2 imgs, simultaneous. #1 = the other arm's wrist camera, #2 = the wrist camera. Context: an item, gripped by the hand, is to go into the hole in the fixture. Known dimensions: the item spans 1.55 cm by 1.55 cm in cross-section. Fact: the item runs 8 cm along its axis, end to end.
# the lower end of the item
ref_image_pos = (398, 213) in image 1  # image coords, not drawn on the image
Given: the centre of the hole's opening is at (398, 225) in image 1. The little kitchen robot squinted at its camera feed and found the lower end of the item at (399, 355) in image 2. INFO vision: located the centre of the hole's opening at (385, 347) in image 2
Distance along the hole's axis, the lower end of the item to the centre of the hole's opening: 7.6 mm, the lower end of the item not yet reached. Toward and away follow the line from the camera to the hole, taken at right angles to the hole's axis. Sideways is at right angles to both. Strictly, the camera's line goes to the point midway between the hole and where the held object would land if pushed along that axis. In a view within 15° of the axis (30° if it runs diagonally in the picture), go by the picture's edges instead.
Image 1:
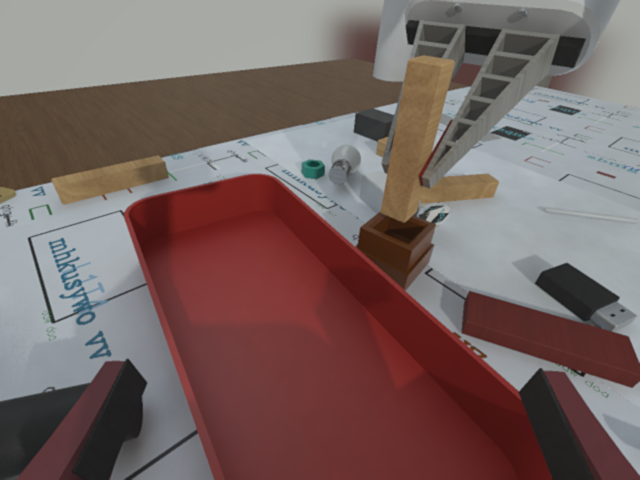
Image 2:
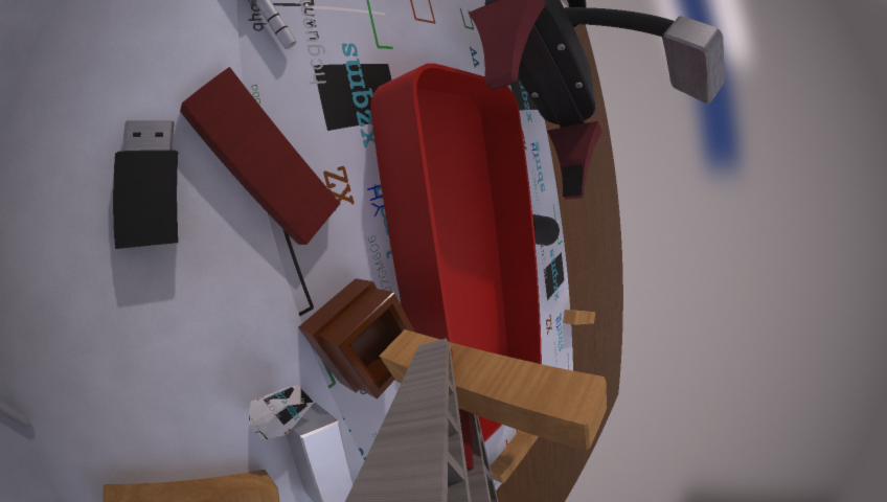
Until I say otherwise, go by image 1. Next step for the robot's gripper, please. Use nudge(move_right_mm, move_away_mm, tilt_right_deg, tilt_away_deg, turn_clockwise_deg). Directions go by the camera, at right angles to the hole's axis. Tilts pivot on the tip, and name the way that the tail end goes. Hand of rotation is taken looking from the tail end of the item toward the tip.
nudge(1.8, -0.8, 0, 0, 0)
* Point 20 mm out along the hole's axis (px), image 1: (405, 195)
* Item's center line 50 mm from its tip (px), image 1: (417, 127)
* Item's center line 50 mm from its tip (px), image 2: (505, 391)
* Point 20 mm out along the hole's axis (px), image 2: (418, 359)
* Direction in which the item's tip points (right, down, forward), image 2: [-0.75, -0.03, 0.66]
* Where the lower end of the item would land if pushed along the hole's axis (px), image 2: (387, 350)
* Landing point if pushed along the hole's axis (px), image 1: (395, 224)
